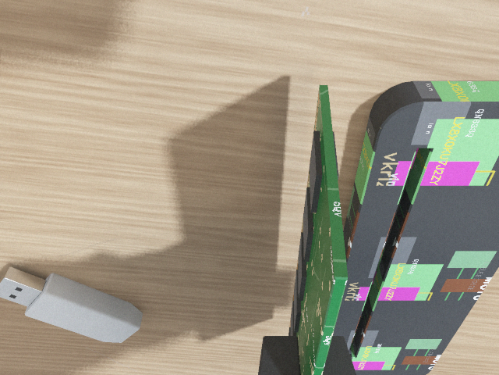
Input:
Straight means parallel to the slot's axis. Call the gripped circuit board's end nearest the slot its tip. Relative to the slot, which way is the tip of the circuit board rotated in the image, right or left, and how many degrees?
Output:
Right, 4 degrees
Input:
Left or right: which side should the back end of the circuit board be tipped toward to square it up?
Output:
Right
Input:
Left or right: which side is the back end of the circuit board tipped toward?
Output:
Left
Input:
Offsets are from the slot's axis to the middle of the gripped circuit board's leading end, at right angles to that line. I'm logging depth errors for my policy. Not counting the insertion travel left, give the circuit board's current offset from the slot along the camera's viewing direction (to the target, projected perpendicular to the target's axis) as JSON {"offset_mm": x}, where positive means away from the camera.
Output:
{"offset_mm": -24}
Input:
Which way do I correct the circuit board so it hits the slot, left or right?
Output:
right
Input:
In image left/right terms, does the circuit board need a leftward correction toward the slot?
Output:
No
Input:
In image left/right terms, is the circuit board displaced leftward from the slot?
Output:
Yes
